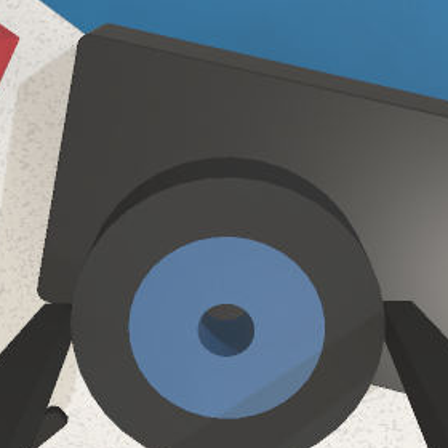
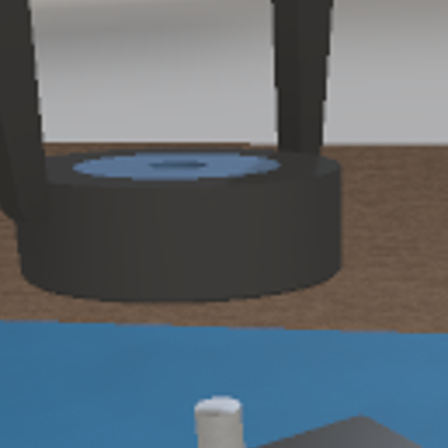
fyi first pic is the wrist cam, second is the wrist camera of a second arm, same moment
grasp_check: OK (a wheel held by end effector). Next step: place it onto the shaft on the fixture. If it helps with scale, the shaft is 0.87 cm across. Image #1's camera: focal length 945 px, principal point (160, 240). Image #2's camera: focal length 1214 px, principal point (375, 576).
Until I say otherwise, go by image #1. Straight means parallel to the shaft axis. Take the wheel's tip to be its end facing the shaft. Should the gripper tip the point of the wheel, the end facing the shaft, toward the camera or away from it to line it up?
Toward the camera
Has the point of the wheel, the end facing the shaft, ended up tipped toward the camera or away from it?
Away from it
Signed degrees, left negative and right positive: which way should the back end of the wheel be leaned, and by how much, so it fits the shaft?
-5°
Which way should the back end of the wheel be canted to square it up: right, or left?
It should be canted left.
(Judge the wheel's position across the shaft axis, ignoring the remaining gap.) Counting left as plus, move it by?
-1.9 mm
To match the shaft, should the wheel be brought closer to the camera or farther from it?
Farther
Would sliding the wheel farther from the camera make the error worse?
No
